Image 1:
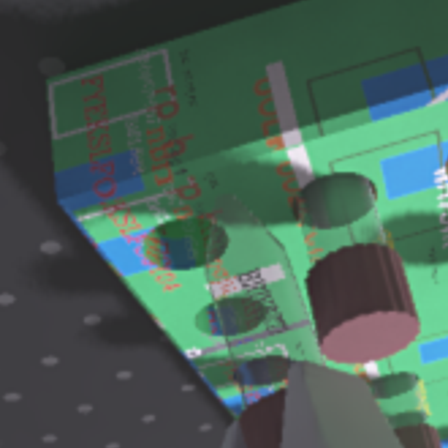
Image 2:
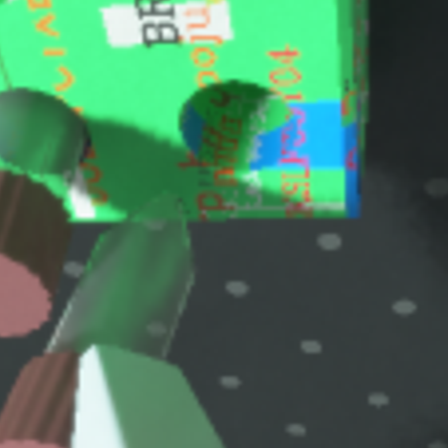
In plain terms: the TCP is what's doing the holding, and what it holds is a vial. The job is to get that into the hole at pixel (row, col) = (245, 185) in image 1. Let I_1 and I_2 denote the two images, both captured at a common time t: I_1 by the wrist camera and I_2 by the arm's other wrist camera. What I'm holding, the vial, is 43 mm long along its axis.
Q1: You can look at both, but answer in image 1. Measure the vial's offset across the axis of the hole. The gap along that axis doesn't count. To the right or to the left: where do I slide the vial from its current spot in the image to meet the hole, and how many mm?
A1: To the left, 7 mm
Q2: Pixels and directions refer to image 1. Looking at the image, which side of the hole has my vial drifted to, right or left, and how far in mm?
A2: Right, 7 mm
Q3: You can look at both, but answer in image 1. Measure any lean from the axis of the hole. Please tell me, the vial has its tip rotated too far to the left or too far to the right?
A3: Too far to the left.
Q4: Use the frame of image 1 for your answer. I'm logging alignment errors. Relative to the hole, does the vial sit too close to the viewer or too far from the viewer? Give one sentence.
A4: It sits too close to the viewer.
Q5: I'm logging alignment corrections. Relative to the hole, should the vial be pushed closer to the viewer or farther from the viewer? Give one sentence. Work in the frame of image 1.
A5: It should be pushed farther from the viewer.
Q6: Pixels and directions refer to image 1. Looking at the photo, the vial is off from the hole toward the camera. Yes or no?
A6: Yes
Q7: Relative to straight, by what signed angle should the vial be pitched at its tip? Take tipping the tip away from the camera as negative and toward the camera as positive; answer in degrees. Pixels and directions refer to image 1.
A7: -5.7°
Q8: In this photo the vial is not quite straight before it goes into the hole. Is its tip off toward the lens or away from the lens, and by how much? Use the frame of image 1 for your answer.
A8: Toward the lens, 5.7°
